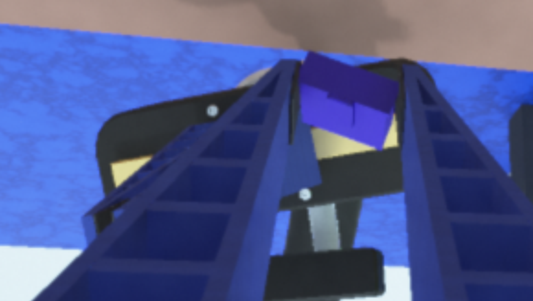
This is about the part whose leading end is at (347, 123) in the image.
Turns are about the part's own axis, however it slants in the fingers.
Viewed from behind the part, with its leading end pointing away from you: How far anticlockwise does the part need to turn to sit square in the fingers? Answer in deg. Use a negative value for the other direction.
19
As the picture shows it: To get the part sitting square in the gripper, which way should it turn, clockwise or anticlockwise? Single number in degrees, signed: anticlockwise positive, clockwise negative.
19
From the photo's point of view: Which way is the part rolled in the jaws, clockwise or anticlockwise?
clockwise
